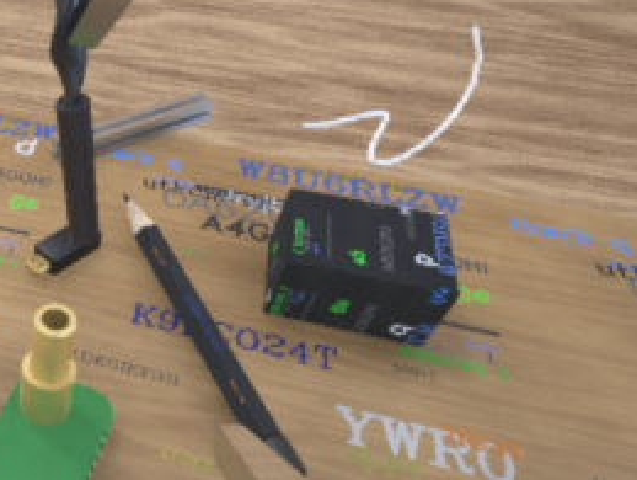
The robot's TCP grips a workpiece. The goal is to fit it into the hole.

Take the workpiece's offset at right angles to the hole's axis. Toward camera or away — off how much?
2 mm away from the camera.

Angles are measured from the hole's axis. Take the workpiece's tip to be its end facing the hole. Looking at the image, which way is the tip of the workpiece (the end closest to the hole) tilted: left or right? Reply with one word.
right

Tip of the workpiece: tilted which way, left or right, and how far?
10.5° to the right

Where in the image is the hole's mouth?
(55, 319)

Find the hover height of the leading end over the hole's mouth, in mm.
29 mm

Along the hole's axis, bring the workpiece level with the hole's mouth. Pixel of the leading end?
(72, 317)

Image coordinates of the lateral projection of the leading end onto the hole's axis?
(66, 240)

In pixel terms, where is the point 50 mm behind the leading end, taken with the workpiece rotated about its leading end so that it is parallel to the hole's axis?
(115, 44)
